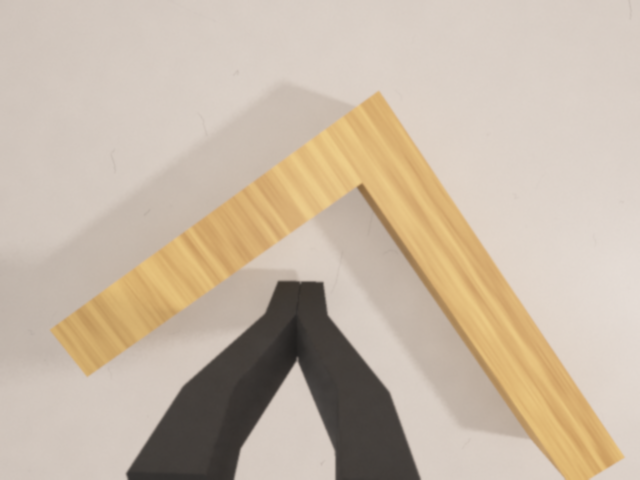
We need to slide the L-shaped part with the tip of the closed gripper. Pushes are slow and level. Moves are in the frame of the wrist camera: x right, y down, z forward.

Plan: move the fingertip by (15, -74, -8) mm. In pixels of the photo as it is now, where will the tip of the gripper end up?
(334, 131)

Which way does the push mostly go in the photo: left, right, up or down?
up

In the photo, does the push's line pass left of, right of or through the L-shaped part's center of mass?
Left of it

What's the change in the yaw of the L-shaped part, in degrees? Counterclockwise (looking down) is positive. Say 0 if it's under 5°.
-22
